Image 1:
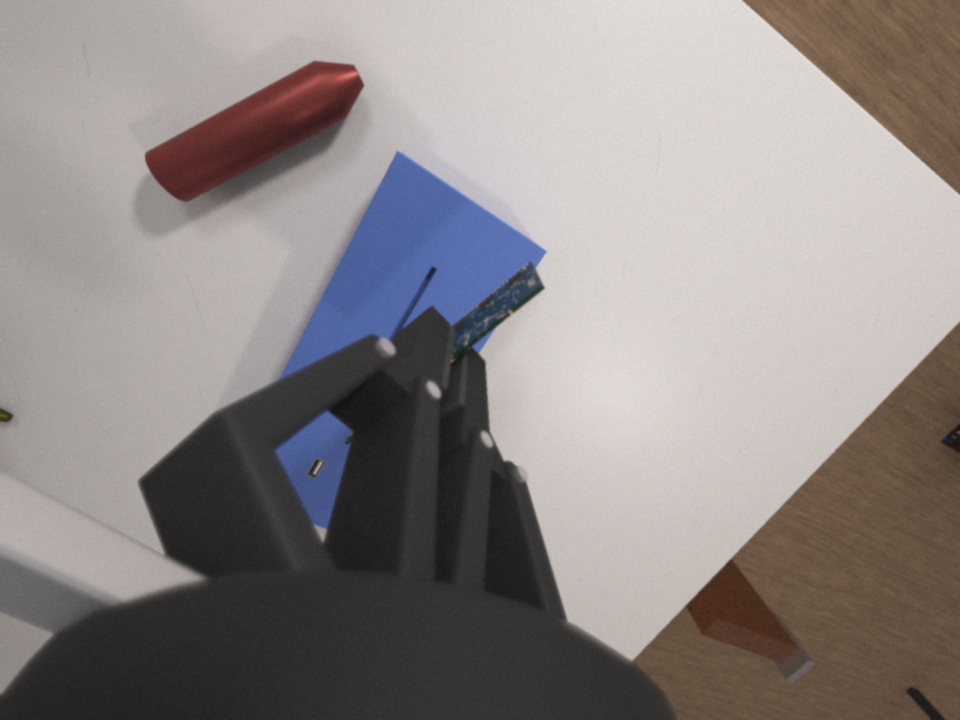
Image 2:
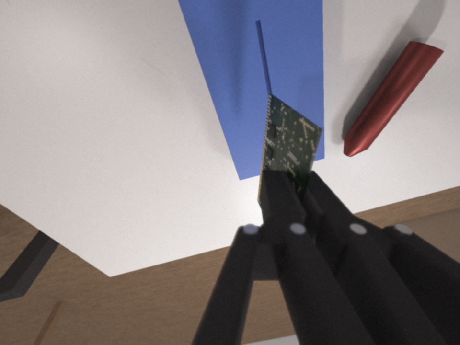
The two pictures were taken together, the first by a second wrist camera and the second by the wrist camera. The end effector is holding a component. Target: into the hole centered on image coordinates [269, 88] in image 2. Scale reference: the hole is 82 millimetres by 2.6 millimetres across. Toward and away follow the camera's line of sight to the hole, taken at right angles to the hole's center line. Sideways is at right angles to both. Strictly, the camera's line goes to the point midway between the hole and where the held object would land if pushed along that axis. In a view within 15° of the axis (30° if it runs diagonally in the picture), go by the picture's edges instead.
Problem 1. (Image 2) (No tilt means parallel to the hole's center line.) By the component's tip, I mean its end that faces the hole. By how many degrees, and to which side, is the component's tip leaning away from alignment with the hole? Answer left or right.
8 degrees, left
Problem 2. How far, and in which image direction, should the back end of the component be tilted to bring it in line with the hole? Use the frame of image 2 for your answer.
8° to the left
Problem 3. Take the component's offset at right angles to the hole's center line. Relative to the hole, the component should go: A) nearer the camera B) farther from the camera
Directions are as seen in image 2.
A
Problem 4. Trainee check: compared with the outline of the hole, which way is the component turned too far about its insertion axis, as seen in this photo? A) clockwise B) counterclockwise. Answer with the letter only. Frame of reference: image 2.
A
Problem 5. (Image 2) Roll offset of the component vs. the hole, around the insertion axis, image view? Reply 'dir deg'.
cw 17
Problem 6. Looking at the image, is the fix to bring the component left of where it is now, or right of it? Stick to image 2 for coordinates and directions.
The fix is to bring it right.
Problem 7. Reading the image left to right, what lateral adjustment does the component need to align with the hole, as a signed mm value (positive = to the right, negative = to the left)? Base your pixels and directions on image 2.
+23 mm
